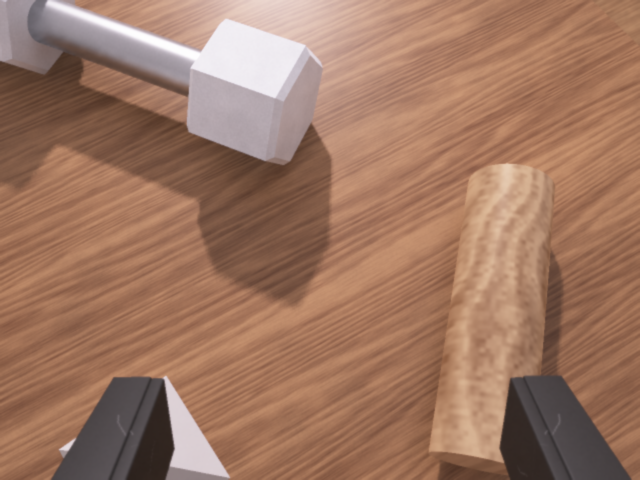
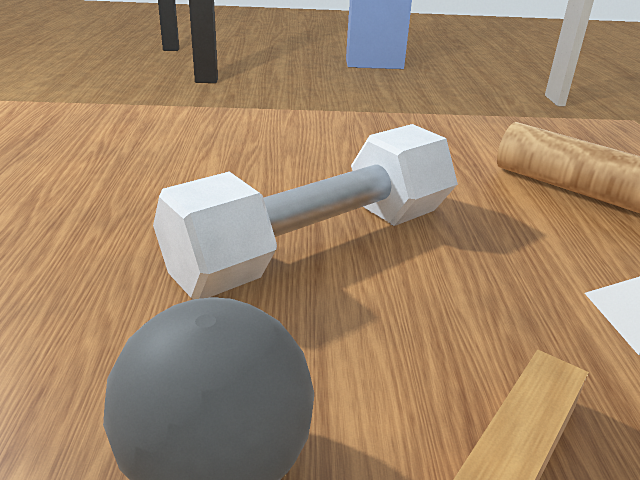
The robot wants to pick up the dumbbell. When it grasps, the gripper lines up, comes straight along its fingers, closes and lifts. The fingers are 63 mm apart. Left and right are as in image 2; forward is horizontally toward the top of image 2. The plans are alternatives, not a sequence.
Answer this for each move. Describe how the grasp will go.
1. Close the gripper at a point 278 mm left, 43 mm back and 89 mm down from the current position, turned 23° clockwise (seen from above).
It slips out of the fingers as they lift.
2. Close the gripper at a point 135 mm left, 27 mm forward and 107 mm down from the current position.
The fingers miss it, and close on air.
